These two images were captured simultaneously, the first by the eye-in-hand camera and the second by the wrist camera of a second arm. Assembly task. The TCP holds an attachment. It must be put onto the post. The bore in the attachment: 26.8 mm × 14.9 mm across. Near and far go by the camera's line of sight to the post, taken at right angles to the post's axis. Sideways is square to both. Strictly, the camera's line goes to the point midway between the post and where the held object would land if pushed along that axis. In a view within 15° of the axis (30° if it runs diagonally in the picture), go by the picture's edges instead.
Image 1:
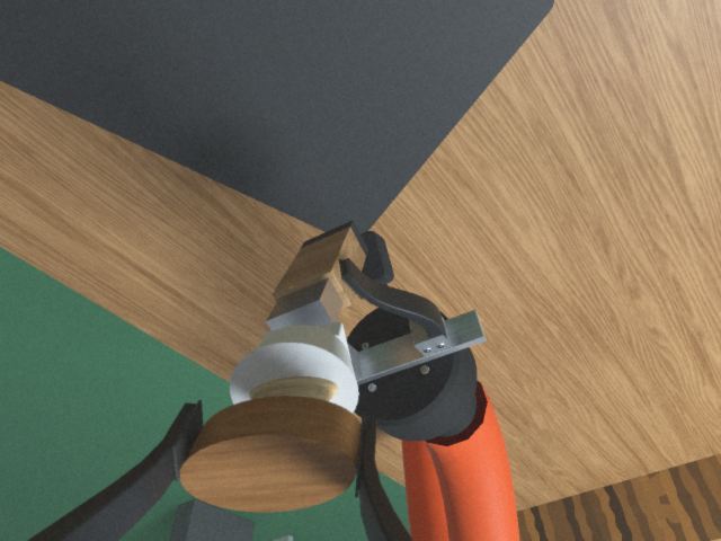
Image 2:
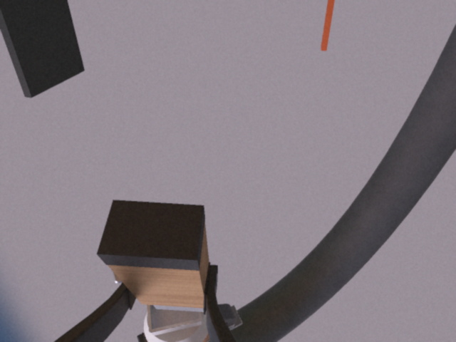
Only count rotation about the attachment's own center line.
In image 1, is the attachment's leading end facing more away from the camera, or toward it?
Away

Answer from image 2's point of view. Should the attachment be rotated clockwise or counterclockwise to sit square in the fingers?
Counterclockwise

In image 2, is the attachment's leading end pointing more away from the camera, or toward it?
Toward

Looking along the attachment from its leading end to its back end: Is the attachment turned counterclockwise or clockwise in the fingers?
Clockwise
